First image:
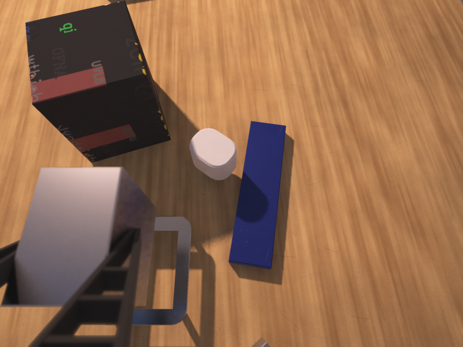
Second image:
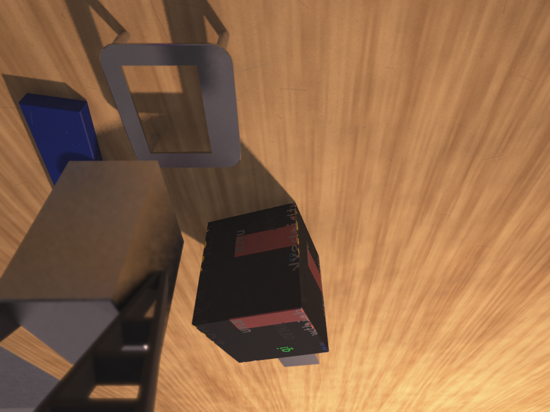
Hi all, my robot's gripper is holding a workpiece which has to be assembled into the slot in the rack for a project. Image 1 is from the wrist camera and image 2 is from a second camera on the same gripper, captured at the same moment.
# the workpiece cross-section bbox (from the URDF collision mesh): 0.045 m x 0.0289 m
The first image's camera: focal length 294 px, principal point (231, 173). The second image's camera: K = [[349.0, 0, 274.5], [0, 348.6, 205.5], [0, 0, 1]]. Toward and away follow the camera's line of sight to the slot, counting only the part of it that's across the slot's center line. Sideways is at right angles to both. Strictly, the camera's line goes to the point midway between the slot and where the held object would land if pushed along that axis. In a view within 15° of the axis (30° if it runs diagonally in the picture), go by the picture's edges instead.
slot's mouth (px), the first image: (150, 267)
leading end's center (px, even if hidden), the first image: (121, 254)
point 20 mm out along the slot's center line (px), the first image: (141, 264)
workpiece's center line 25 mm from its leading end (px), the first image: (99, 244)
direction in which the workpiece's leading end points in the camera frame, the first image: [0.01, 0.41, 0.91]
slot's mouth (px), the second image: (171, 114)
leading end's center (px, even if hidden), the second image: (134, 205)
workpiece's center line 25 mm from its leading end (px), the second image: (114, 261)
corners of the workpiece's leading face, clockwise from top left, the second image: (71, 161), (156, 160), (182, 239), (116, 240)
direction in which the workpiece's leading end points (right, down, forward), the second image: [-0.01, -0.74, 0.67]
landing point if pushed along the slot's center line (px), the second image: (167, 114)
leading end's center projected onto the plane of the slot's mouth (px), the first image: (153, 268)
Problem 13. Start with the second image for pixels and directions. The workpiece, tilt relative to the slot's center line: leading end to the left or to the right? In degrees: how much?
0 degrees
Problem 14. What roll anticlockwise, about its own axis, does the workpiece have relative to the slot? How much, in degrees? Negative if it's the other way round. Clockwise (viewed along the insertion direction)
0
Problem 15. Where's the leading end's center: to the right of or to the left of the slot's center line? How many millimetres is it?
2 mm left
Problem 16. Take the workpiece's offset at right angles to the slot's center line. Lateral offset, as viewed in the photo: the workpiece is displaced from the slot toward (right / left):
Left
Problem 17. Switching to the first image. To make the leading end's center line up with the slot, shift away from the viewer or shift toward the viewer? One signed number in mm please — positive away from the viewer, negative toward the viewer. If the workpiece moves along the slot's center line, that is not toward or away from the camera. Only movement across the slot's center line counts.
2
